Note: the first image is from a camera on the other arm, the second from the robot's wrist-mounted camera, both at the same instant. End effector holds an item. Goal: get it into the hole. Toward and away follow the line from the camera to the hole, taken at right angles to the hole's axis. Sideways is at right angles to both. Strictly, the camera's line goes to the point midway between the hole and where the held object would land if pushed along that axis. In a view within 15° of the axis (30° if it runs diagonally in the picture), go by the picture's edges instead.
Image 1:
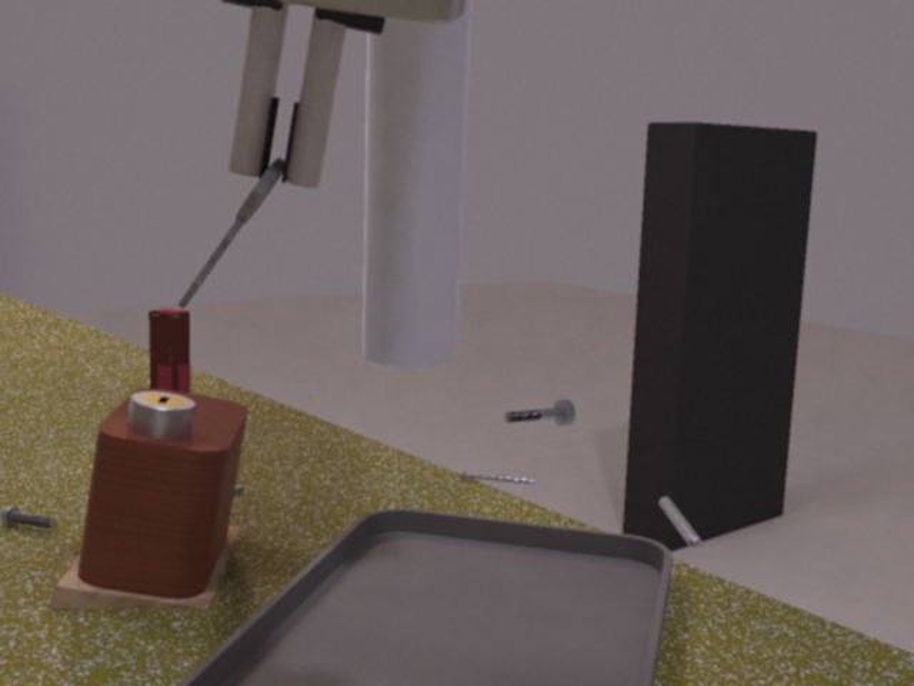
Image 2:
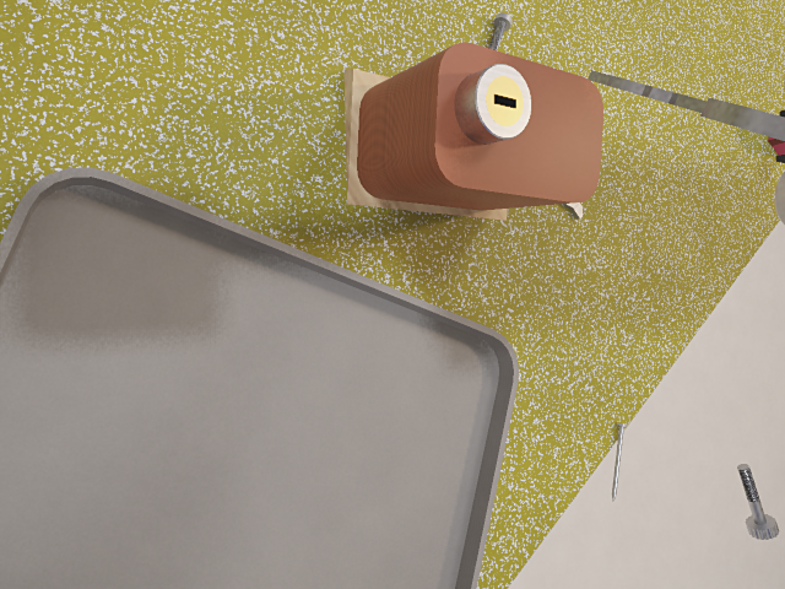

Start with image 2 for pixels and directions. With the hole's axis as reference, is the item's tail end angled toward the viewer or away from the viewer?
Toward
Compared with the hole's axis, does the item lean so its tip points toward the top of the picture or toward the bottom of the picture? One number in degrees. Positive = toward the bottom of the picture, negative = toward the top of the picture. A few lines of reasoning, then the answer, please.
Tip at (593, 76)
30 mm back along its center line: (702, 107)
If it were straight, that would be at (723, 34)
The difference has a component of 63.8 px toward the bottom of the picture
At about 5.51 px/mm, that's 63.8 / 5.51 = 11.6 mm
Its tail end leans asin(11.6 / 30) = 23° that way, so its tip points toward the top of the picture
So: -23
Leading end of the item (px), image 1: (181, 306)
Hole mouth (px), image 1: (163, 400)
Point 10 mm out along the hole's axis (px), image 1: (168, 370)
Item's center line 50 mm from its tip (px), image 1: (270, 177)
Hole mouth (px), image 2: (505, 101)
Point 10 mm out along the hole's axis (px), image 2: (530, 93)
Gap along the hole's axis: 31.3 mm
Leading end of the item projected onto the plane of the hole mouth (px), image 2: (502, 105)
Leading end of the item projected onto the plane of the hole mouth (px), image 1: (166, 401)
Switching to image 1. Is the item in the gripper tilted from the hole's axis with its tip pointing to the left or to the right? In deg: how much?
Left, 25°
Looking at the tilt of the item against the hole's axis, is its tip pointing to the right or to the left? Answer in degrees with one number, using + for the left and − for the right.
25
